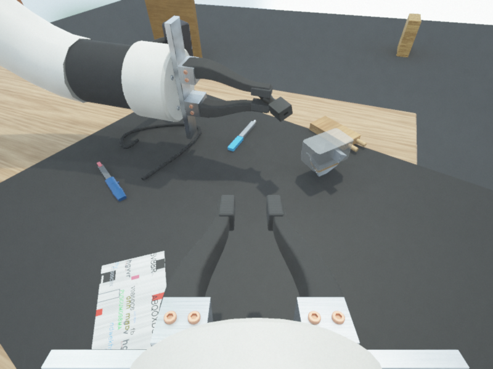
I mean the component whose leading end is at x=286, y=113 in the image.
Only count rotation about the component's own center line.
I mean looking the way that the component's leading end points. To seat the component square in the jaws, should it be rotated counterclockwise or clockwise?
Counterclockwise
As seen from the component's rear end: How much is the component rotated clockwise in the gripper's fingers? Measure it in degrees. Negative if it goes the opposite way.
18
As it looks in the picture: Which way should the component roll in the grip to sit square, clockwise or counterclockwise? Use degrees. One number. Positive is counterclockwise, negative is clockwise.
-18
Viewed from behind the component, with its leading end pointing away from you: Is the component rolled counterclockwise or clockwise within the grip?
Clockwise
